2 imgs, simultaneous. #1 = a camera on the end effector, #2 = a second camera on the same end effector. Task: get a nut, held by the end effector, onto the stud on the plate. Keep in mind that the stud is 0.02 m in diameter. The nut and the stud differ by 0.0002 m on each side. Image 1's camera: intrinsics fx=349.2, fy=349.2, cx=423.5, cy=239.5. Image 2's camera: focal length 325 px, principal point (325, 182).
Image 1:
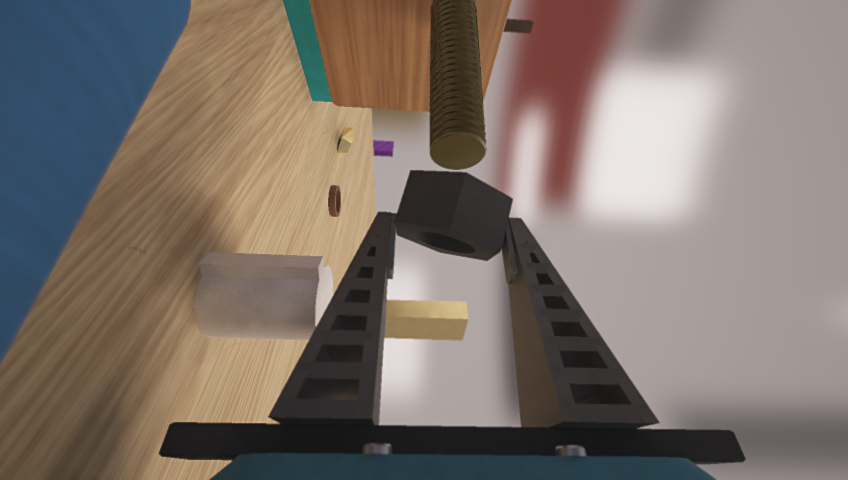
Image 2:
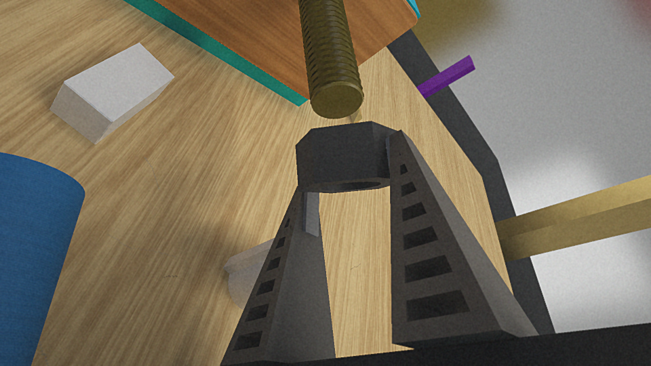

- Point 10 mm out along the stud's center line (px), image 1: (458, 178)
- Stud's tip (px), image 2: (337, 103)
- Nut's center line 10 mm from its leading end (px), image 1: (450, 222)
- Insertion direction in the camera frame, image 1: [0.02, -0.91, 0.42]
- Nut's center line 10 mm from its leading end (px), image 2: (349, 166)
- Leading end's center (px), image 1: (457, 193)
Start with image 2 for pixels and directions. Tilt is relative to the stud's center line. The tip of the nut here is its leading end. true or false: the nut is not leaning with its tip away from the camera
true
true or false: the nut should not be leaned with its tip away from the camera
false
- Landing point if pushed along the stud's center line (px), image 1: (456, 157)
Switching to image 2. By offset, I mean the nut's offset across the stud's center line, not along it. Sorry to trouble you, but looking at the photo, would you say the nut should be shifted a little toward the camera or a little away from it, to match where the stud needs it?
toward
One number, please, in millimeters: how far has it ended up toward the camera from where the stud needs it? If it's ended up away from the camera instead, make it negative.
-1.7 mm
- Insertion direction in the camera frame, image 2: [-0.11, -0.88, 0.46]
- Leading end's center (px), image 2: (346, 138)
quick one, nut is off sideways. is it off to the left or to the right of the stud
to the right
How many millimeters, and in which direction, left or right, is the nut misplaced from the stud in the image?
1.1 mm, right
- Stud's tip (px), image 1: (457, 153)
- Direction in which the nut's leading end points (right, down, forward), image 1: [0.27, -0.94, 0.20]
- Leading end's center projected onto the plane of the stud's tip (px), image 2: (340, 105)
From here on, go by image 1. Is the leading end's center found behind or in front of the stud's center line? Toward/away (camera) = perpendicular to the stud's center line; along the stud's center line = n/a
Behind
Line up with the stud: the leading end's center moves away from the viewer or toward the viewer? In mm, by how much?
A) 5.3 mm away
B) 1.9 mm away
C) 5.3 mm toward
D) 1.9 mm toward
D
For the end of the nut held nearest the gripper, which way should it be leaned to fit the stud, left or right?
right
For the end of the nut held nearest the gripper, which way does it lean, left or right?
left
